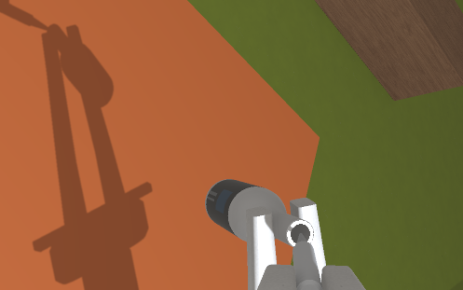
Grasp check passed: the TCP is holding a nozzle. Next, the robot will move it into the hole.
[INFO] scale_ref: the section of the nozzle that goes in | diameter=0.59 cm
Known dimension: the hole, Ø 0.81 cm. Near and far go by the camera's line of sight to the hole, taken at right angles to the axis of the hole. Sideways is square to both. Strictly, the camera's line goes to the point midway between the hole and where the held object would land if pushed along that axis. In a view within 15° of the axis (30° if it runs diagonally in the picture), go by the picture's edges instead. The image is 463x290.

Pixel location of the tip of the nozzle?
x=300, y=234

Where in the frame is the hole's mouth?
x=300, y=234

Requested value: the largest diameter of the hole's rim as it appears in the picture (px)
21

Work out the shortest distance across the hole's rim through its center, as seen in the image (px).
19

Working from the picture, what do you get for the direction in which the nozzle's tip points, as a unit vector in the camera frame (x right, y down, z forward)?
[-0.02, -0.01, 1.00]

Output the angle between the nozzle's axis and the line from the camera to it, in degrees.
11

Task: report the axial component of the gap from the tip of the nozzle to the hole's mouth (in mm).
0.7

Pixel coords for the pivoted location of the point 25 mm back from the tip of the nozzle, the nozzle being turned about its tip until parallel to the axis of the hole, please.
x=323, y=244

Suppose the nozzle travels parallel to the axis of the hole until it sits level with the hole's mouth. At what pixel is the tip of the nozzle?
x=300, y=234

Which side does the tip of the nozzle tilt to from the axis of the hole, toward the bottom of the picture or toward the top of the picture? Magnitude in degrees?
9° up

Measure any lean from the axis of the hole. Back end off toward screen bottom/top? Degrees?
Toward screen bottom, 9°

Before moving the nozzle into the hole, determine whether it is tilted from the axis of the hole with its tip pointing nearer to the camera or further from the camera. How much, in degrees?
15° further

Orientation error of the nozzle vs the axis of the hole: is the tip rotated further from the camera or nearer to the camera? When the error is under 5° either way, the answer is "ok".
Further

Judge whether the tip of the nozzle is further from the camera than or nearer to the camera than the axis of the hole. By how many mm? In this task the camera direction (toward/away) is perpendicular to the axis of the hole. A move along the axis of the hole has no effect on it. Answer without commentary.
0.1 mm nearer
